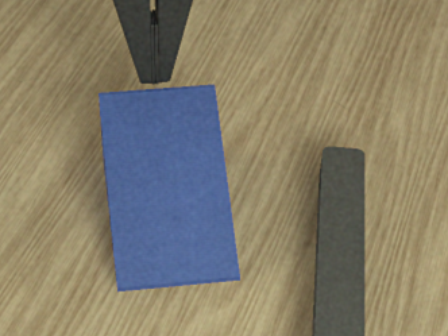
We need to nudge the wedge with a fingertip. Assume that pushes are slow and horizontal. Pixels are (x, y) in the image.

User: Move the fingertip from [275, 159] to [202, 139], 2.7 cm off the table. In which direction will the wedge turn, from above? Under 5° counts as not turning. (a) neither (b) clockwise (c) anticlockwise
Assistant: c
